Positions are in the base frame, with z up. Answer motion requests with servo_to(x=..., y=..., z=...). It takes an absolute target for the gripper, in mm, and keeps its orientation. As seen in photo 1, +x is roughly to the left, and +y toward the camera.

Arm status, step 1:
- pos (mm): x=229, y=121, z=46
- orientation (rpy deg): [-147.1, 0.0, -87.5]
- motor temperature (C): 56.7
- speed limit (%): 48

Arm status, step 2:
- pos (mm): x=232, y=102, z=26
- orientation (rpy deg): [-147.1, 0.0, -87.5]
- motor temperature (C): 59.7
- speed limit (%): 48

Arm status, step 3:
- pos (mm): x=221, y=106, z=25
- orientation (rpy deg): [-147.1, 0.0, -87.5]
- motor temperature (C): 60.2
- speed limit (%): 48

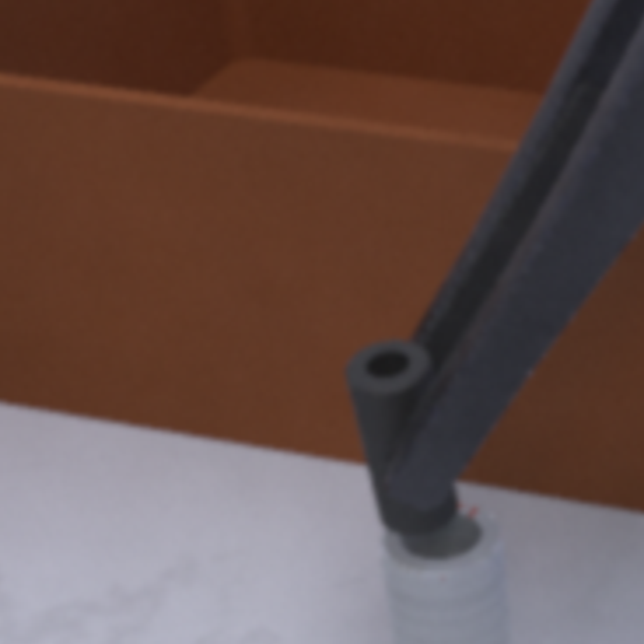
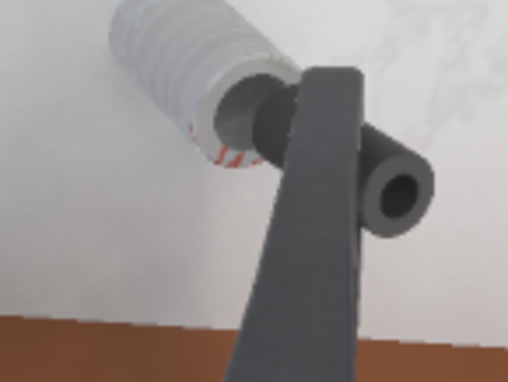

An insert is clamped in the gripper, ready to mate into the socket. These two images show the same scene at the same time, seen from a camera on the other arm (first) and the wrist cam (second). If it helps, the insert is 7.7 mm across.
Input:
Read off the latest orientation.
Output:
[-147.1, 0.0, -87.5]
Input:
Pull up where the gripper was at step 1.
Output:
x=229, y=121, z=46
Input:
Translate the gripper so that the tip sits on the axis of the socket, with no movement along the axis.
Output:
servo_to(x=219, y=106, z=25)
